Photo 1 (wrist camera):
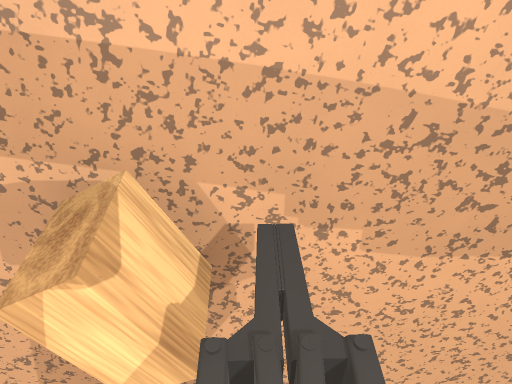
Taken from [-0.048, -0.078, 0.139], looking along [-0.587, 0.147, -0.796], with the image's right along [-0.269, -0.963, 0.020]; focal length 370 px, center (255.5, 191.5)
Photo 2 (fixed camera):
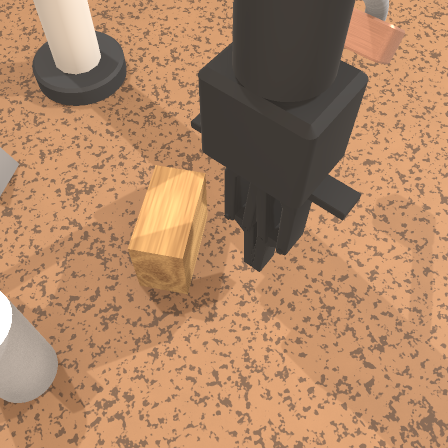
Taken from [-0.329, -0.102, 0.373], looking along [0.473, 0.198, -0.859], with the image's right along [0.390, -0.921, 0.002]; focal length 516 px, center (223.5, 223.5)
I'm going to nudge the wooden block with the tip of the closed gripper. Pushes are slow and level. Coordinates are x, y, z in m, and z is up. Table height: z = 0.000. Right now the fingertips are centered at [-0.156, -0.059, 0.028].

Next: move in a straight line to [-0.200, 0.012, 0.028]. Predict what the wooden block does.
It slides, and turns clockwise by about 45° (seen from above).

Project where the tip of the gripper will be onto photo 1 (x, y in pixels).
[162, 327]

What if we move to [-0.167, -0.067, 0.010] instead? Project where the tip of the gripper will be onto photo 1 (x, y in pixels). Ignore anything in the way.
[294, 224]

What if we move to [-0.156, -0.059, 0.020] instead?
[273, 226]
